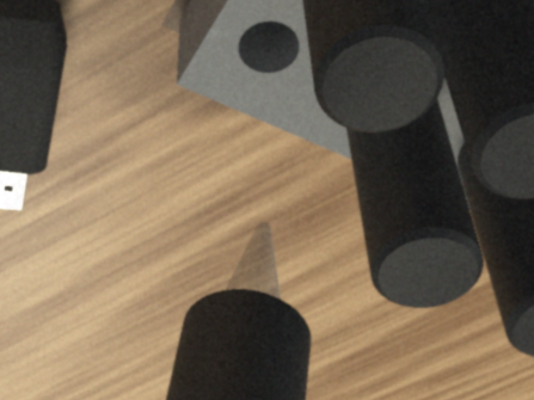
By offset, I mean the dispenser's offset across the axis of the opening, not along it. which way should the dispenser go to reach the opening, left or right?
right
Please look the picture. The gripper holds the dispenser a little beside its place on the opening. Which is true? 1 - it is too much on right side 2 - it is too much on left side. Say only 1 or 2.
2
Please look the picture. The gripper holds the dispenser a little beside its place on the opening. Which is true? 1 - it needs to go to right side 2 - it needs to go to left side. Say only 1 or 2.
1
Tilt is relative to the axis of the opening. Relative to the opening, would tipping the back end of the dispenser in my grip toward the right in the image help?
Yes
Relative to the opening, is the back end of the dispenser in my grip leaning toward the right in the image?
No
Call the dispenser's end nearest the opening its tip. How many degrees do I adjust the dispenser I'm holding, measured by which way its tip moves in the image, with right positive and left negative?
-8°
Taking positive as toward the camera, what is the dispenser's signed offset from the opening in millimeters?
-3 mm
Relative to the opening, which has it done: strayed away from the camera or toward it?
away
